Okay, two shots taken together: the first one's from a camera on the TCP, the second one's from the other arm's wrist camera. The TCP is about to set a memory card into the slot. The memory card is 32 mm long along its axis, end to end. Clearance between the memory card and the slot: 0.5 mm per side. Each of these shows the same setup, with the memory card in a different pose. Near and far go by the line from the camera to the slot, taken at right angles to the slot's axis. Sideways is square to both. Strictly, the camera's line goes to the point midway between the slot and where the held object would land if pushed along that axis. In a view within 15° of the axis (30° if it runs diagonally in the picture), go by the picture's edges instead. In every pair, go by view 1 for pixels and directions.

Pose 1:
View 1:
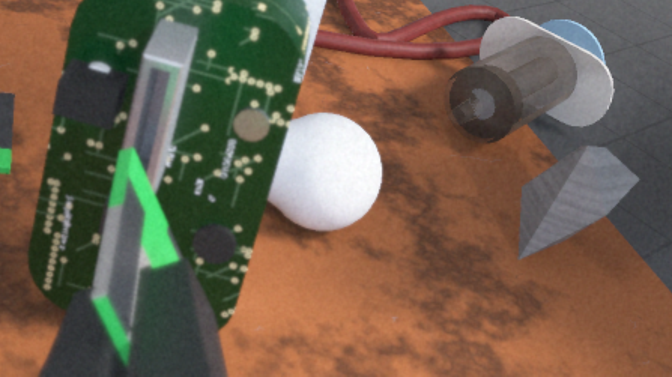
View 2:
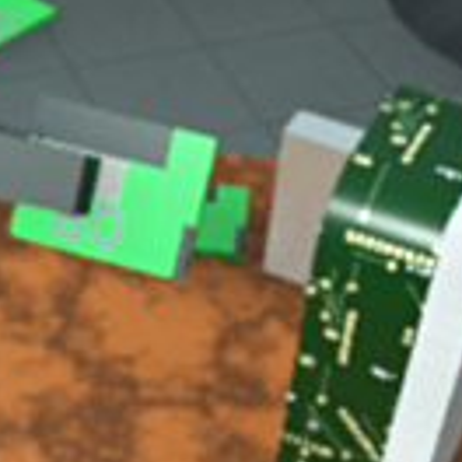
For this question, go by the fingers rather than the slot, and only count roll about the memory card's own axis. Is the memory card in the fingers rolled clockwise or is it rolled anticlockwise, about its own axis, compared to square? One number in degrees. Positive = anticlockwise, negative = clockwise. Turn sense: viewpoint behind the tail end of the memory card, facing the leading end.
-2
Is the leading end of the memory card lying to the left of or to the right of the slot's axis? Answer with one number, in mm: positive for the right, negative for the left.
+5.8
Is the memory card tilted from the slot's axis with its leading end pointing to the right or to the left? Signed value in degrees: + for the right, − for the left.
-8
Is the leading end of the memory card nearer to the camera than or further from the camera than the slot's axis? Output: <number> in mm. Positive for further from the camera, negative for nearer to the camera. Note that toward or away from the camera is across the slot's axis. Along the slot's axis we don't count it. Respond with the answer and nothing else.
+4.2

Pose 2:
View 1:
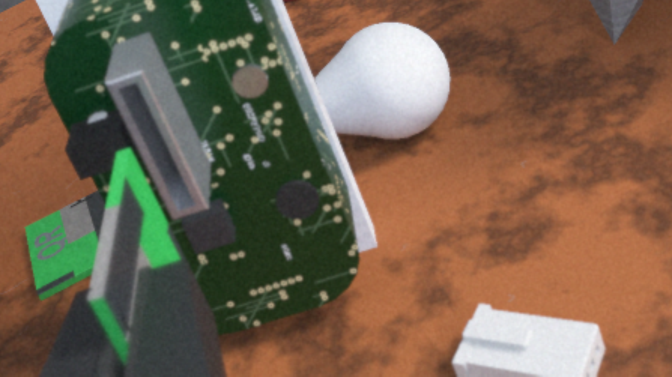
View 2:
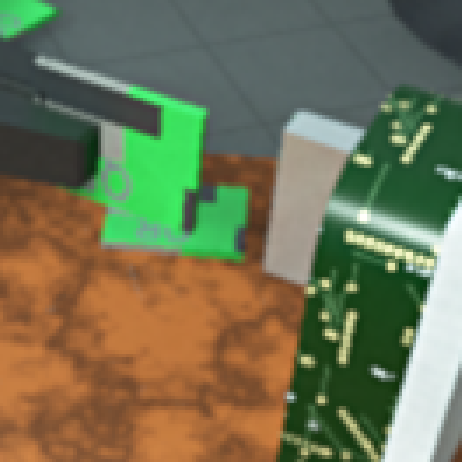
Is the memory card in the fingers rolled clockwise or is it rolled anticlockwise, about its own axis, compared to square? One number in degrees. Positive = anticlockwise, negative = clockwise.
0
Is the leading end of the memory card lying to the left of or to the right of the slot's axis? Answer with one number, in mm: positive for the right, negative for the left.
+0.9
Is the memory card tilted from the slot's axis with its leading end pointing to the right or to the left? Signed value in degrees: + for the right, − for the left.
0
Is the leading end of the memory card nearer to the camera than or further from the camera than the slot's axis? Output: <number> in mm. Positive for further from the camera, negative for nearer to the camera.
+1.7

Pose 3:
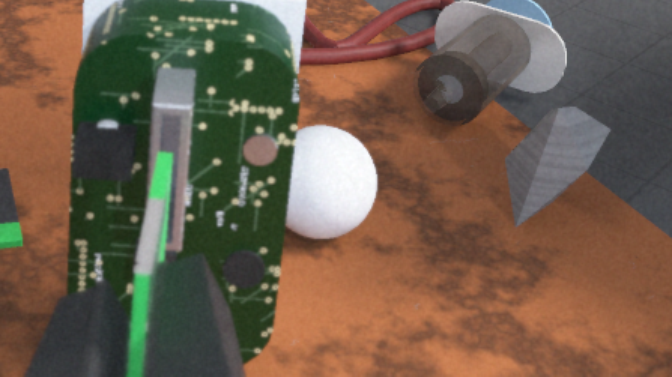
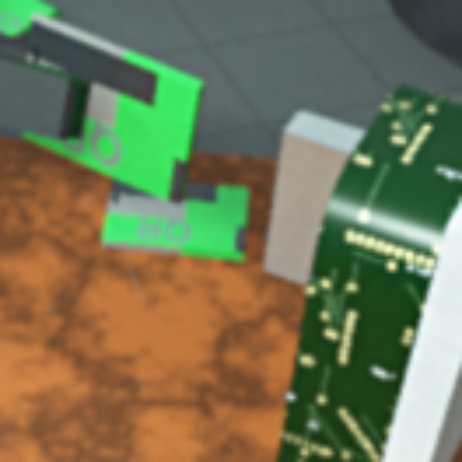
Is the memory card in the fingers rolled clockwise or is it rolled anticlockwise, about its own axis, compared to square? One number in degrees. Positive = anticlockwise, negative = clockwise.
-26
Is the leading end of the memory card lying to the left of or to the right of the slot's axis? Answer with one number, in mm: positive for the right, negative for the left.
-0.3
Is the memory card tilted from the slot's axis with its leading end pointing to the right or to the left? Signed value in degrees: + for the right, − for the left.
+2
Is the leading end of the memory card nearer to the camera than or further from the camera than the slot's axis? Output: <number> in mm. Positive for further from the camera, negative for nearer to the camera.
-3.0
